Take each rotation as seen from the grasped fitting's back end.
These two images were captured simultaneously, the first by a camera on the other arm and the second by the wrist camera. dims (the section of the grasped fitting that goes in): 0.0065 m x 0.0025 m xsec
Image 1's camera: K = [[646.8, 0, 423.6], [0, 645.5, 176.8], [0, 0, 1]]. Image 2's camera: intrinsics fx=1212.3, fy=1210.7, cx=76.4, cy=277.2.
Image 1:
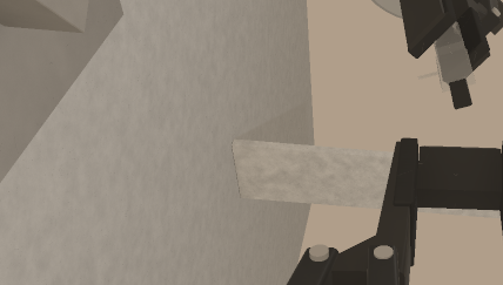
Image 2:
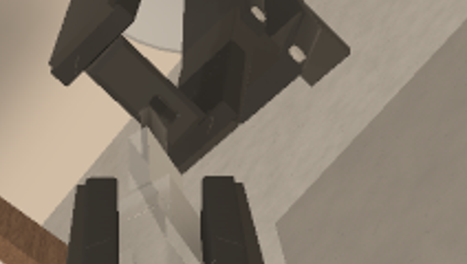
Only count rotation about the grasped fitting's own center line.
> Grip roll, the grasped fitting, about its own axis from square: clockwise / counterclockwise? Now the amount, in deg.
32° counterclockwise
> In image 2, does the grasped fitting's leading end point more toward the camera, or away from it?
away
